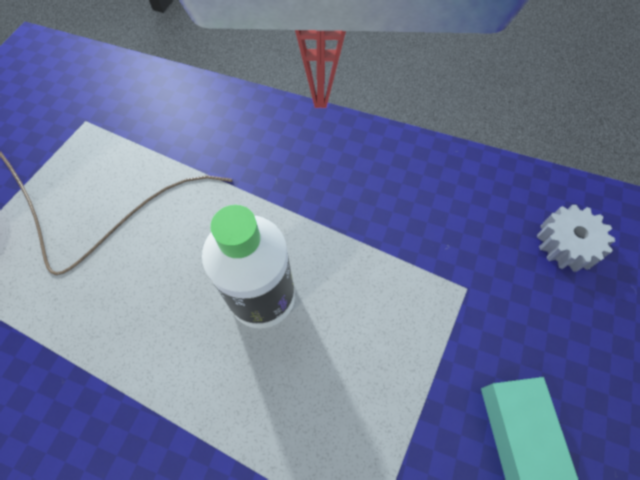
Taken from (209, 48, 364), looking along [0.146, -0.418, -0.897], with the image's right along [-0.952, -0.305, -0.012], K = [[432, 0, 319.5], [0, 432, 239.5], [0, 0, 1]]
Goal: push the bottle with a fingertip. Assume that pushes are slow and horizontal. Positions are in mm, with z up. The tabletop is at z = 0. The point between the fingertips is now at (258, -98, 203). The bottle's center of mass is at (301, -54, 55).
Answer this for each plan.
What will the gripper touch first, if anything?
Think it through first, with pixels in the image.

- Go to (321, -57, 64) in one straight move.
Path of the gripper's tip: (320, 105) to (227, 258)
Height above the table: 203 mm to 64 mm
After 103 mm, a finger hits the bottle at (246, 220).
Answer: The bottle
